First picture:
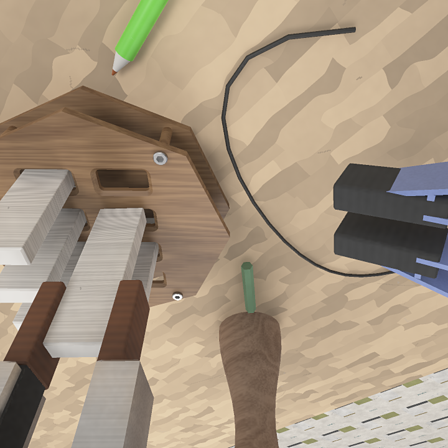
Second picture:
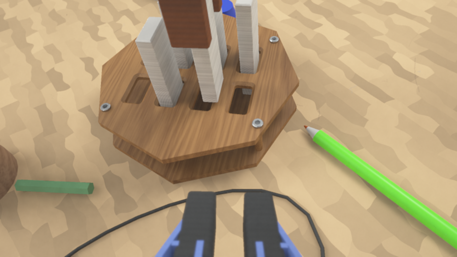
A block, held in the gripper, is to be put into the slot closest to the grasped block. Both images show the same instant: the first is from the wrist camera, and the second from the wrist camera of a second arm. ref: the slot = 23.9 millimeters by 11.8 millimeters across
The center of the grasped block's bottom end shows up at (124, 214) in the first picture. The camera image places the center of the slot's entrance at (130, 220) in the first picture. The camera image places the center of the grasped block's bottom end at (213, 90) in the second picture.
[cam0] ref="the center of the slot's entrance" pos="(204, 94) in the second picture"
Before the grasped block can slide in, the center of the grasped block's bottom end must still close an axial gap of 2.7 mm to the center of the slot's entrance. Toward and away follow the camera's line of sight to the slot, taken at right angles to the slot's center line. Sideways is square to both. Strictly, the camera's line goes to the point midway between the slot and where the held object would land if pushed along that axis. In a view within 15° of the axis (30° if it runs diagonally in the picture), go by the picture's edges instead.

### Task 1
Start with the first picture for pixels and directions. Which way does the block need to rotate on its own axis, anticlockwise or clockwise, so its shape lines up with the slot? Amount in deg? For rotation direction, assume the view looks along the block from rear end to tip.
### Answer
3 degrees clockwise

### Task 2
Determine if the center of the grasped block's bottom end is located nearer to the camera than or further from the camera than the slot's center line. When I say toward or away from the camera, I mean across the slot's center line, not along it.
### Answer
nearer

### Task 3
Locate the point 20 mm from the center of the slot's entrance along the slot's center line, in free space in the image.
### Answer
(121, 248)

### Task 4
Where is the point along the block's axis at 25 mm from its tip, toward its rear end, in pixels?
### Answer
(111, 250)

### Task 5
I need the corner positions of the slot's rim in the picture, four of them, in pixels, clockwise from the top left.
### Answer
(104, 211), (152, 211), (155, 229), (109, 228)

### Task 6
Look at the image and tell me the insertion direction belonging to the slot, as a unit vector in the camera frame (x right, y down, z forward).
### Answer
[0.00, -0.65, 0.76]

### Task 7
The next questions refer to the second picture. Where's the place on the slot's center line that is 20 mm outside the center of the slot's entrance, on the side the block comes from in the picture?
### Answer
(199, 70)

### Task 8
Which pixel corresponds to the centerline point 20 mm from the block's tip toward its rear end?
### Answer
(209, 66)

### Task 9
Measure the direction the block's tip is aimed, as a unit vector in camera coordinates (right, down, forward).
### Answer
[0.09, 0.61, 0.79]

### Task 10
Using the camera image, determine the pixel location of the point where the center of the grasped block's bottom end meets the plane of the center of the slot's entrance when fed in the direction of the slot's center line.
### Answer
(214, 93)

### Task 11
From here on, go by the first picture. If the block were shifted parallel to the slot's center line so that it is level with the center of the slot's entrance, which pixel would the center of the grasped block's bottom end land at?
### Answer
(125, 211)
